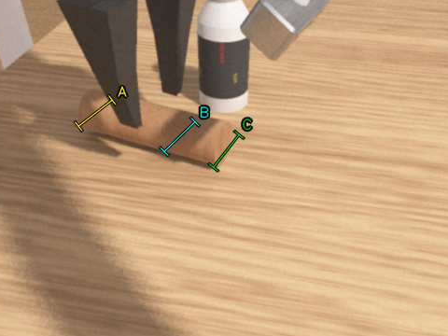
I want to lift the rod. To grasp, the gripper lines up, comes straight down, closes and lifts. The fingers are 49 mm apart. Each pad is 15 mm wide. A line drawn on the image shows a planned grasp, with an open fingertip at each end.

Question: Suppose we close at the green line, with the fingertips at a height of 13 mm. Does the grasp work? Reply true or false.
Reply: true
